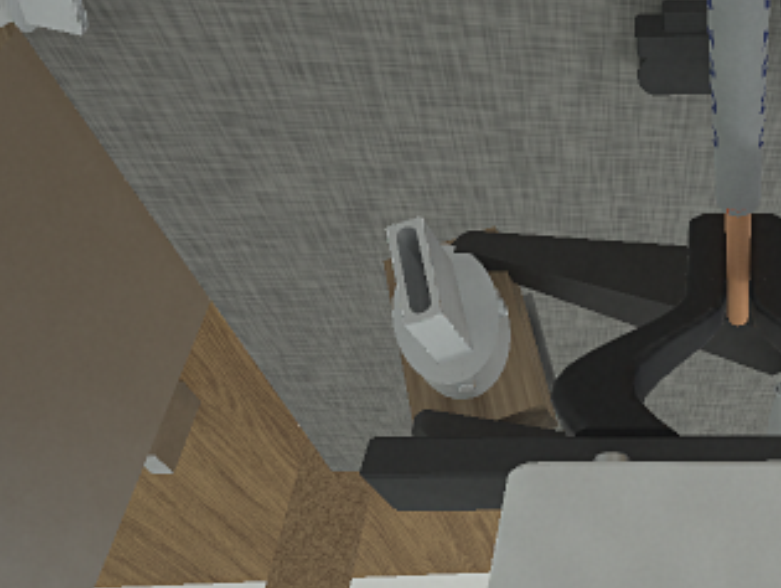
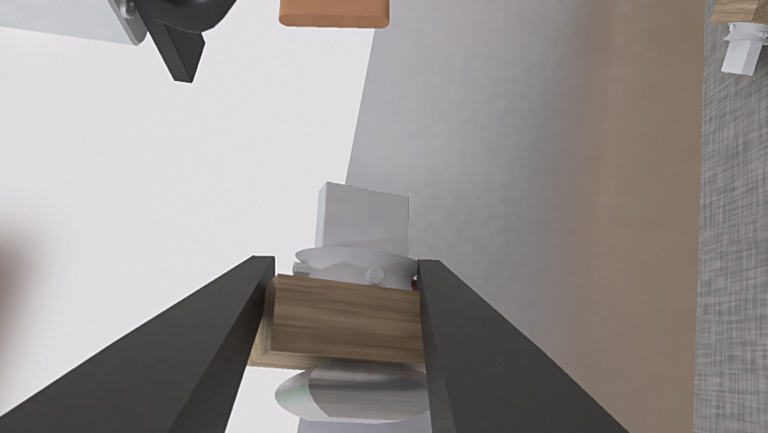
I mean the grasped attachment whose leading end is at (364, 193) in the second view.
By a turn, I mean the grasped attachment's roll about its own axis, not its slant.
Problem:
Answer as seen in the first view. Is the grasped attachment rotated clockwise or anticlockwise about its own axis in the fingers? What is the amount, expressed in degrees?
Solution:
anticlockwise, 21 degrees

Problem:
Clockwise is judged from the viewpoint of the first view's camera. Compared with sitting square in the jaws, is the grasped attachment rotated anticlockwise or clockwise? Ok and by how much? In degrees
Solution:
anticlockwise, 21 degrees

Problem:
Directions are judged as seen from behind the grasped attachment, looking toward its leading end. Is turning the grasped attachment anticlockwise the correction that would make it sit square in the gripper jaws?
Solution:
yes
